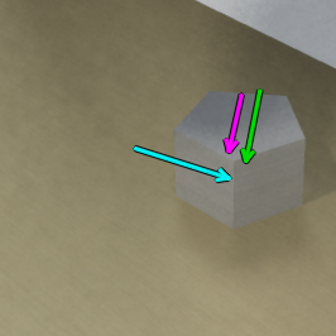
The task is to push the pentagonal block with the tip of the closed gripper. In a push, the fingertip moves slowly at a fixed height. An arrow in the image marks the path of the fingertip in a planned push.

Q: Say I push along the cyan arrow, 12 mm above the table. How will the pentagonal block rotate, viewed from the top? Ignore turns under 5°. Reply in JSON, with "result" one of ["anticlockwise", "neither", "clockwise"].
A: {"result": "anticlockwise"}
